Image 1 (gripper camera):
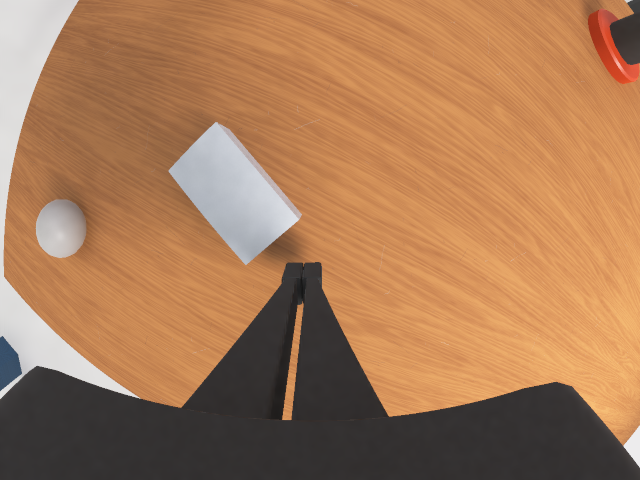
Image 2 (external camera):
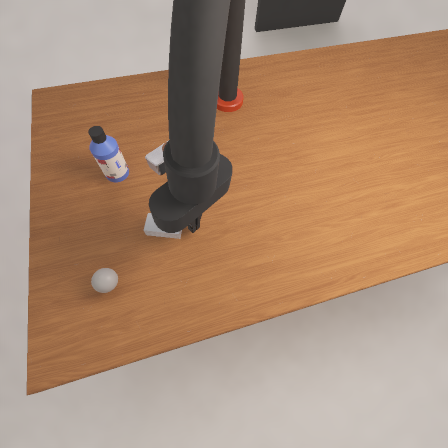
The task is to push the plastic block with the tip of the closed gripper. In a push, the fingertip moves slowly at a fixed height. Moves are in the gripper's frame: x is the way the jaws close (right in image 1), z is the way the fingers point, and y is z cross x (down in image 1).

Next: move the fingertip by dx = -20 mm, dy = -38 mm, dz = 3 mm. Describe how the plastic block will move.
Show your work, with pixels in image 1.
The push goes from (304, 275) to (267, 211).
In image 1, it goes mostly up.
The center of mass is at (235, 192).
The push's line passes right of the center of mass.
Pushing up, right of the center of mass, turns it counterclockwise.
Answer: It slides, and turns counterclockwise by about 10° (seen from above).

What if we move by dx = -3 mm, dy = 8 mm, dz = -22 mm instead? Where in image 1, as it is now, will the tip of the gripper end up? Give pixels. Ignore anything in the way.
(296, 304)

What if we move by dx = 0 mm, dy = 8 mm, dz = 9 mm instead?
(305, 282)

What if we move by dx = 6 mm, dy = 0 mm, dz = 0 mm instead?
(314, 274)
